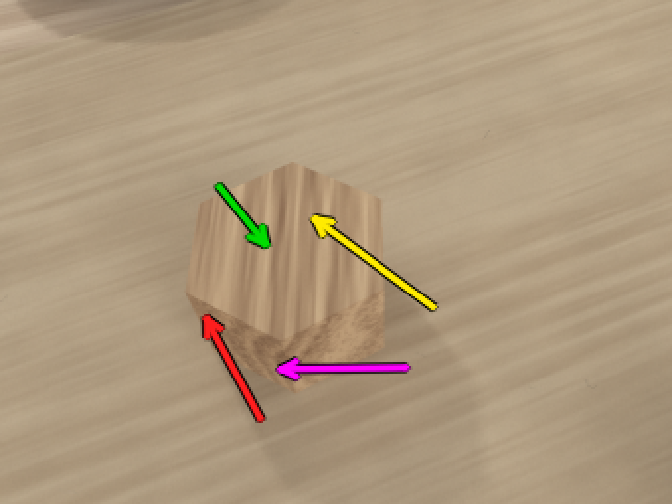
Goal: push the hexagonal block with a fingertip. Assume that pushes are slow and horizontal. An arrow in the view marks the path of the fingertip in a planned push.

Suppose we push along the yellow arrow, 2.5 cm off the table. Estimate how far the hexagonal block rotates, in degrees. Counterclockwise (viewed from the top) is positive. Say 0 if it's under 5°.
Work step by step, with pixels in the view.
The push goes from (433, 307) to (315, 219).
In the view, it goes mostly left.
The center of mass is at (294, 277). Projected to the push's height, it's at (290, 259).
The push's line passes above the center of mass.
Pushing left, above the center of mass, turns it counterclockwise.
Answer: 23
